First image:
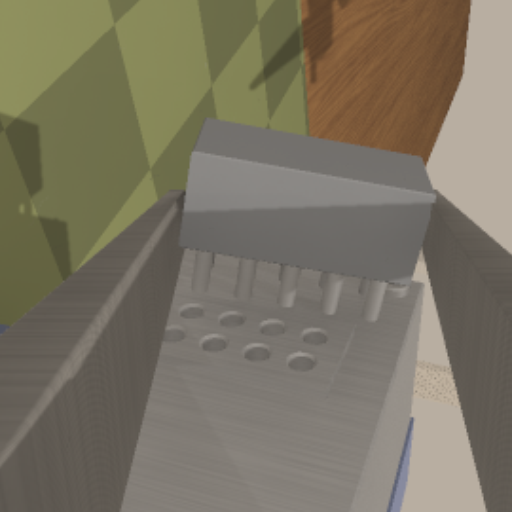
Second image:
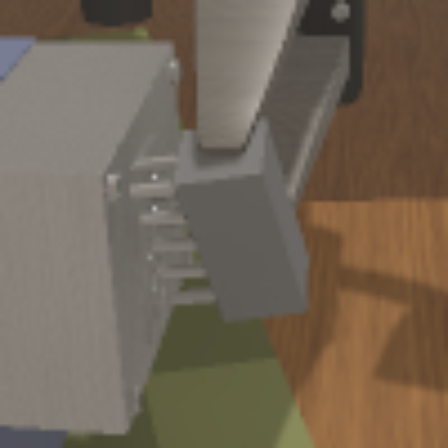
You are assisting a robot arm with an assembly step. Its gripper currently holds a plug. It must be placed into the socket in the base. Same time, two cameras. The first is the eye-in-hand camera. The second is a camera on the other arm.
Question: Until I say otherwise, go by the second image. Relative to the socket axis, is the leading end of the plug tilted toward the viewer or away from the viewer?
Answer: Away
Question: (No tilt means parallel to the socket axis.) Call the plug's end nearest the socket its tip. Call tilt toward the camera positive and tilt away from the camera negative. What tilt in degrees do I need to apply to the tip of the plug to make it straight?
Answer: +5°
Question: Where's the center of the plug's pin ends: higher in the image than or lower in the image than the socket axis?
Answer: Higher
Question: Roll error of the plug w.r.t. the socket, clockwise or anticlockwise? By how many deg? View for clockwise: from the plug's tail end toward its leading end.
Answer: 17 degrees anticlockwise
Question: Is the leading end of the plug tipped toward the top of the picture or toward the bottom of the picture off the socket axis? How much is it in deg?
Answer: 8 degrees down
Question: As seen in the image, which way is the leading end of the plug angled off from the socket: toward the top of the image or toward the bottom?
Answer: bottom
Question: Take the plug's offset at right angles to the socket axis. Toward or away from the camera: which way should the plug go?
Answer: Away from the camera
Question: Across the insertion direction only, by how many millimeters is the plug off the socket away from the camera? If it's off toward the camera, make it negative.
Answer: -14.3 mm
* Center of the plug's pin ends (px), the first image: (285, 290)
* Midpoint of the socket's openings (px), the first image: (223, 330)
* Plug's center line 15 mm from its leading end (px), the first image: (300, 221)
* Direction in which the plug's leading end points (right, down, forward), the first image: [-0.19, 0.90, 0.39]
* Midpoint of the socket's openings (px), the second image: (154, 240)
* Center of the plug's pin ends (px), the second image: (155, 234)
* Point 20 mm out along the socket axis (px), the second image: (243, 242)
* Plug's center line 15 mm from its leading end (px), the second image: (223, 226)
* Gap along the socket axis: 3.1 mm
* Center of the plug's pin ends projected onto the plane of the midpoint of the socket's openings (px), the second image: (141, 234)
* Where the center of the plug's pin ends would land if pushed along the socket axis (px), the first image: (285, 304)
